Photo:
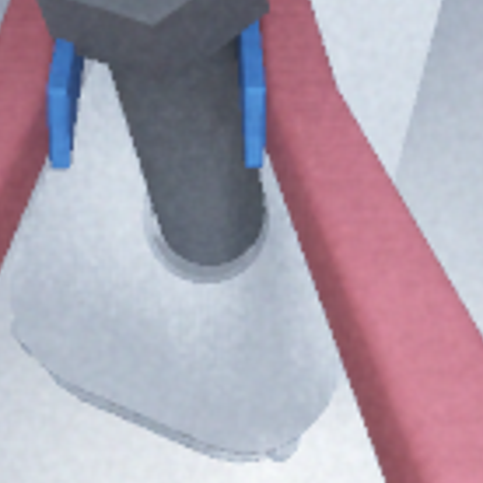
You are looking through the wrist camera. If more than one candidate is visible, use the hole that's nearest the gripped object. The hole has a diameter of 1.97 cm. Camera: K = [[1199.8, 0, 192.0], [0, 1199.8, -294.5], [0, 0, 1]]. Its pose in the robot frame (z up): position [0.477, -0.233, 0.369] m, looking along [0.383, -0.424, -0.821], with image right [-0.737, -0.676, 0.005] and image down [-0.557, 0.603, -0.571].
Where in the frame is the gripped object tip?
[211, 210]
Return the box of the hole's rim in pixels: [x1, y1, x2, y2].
[149, 156, 261, 275]
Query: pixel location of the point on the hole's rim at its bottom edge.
[206, 275]
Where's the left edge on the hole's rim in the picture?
[149, 214]
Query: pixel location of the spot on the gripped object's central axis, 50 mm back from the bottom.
[177, 65]
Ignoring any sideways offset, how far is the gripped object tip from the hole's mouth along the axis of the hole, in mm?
Can't tell exactly when looking along the axis: roughly 0 to 23 mm. A look from the side would settle it.
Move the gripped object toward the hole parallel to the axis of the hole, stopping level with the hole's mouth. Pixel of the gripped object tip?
[211, 214]
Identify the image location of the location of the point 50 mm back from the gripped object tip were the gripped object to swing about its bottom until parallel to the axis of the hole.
[217, 128]
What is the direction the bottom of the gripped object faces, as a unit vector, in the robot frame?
[-0.21, 0.06, -0.98]
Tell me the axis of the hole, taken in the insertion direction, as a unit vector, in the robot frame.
[0.00, 0.00, -1.00]
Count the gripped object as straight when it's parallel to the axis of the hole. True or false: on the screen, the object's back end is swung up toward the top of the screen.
True
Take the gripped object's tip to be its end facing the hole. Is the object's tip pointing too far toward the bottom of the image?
Yes
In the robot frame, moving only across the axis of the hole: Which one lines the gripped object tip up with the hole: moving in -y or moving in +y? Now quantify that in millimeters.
+y, 0.6 mm
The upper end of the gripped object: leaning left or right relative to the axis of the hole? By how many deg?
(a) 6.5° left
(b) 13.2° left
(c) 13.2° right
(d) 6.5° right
a
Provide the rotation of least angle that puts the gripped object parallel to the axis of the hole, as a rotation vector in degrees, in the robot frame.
[-3, -12, 0]
